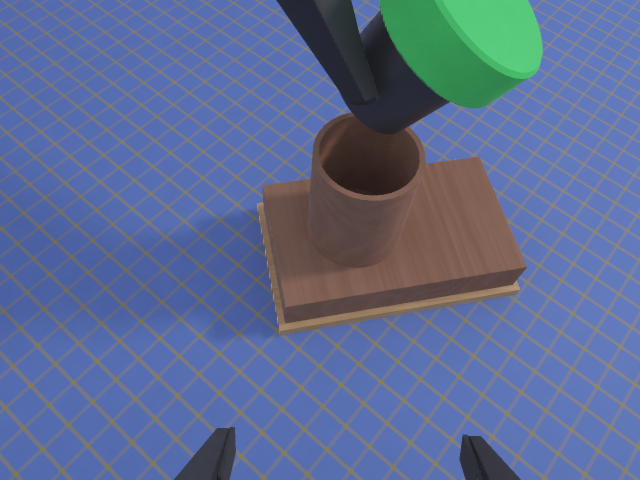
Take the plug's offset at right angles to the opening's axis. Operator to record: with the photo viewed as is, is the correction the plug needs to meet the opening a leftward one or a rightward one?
Rightward

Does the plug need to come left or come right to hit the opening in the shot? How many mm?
Right, 2.4 mm

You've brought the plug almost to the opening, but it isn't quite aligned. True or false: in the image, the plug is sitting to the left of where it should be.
True

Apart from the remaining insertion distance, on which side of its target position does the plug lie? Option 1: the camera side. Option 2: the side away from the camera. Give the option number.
2

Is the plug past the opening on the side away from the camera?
Yes

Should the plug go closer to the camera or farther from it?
Closer

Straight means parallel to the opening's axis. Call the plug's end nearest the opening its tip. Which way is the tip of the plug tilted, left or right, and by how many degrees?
Left, 32 degrees
